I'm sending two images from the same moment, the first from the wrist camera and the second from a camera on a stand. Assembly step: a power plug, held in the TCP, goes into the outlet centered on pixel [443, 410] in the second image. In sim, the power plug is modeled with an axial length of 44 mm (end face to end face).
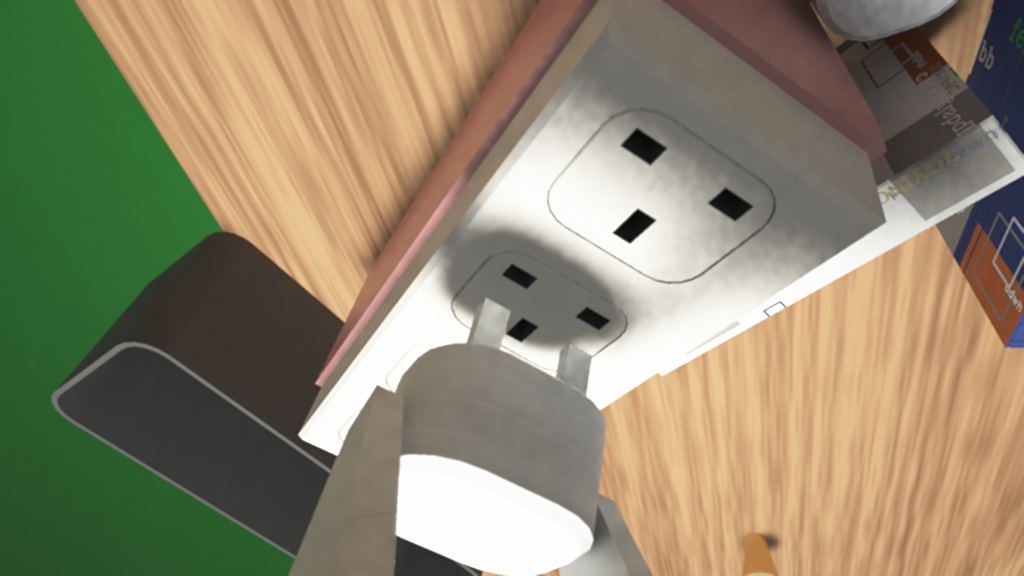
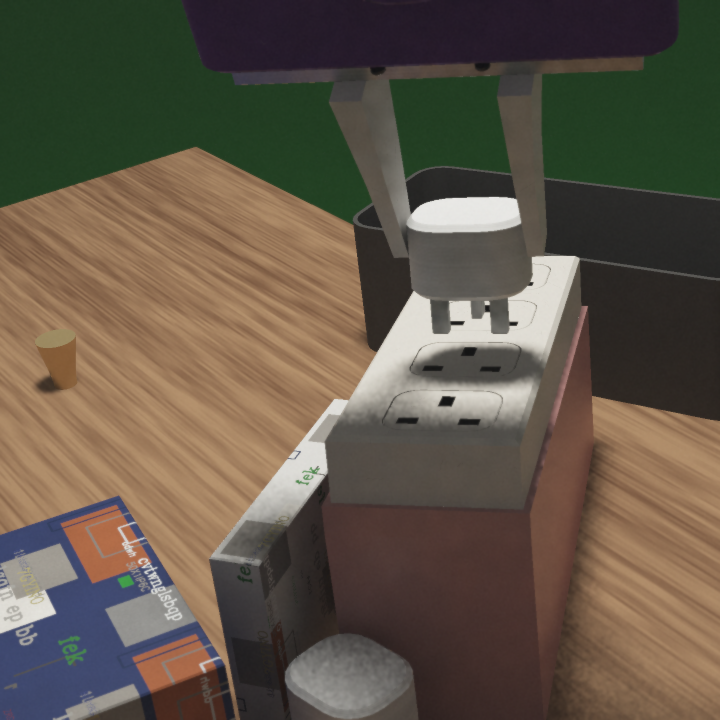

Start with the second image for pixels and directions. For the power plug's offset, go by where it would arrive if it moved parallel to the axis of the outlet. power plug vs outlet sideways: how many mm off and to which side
13.8 mm, right
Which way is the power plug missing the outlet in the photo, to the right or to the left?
It's missing it to the right.
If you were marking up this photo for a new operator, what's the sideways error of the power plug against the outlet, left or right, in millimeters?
Right, 13.8 mm
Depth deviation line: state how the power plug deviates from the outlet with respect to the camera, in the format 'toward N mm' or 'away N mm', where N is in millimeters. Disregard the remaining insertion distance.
away 41.0 mm
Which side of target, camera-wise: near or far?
Far.
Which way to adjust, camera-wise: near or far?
Near.
